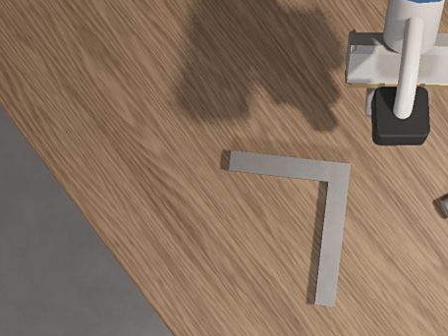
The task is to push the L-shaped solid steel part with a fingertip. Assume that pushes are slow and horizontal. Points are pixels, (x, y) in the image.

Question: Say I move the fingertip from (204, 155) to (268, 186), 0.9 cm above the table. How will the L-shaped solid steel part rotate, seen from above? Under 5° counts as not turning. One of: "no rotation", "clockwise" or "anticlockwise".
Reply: no rotation
